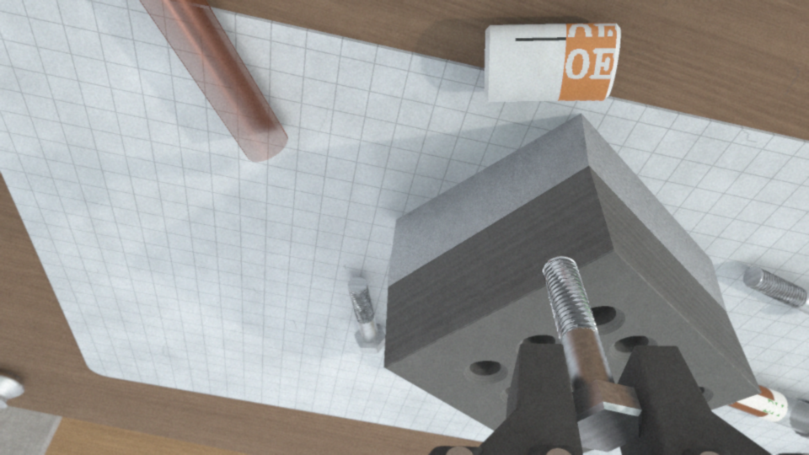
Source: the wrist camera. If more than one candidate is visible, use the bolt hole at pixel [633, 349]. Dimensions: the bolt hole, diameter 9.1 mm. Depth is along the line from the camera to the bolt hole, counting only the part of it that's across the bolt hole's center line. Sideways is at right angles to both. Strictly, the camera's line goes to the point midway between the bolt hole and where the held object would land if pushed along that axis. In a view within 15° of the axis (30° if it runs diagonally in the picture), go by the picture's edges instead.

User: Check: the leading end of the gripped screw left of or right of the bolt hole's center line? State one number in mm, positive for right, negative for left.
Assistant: -12.4
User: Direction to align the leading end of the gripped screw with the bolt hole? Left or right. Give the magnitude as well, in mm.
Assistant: 12.4 mm right
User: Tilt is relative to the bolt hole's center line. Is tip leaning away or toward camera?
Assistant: away
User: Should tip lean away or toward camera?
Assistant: toward
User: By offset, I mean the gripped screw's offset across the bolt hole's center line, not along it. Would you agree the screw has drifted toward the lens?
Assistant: Yes
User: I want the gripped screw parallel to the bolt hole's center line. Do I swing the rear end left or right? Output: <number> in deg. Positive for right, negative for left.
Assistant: -3
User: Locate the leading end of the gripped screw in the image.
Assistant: (559, 268)
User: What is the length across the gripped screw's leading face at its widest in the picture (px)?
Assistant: 34
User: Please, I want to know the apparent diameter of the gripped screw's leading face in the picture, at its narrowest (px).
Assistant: 25
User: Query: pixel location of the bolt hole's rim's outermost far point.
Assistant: (634, 358)
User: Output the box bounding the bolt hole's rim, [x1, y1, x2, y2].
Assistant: [616, 339, 650, 358]
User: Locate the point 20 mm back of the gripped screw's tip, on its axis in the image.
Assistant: (577, 331)
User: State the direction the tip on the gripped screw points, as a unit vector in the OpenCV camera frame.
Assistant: [0.02, -0.59, 0.81]
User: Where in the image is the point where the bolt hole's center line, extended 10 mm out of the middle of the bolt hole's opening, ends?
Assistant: (642, 381)
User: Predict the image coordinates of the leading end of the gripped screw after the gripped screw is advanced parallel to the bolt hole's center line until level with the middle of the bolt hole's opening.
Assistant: (557, 260)
